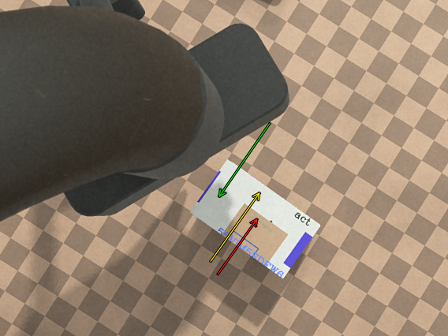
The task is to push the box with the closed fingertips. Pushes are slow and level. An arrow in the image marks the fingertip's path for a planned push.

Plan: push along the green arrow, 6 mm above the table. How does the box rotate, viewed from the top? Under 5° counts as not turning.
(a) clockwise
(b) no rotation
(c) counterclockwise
c

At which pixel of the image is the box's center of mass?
(257, 218)

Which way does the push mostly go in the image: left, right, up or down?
down

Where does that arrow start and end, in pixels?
From (269, 123) to (219, 196)
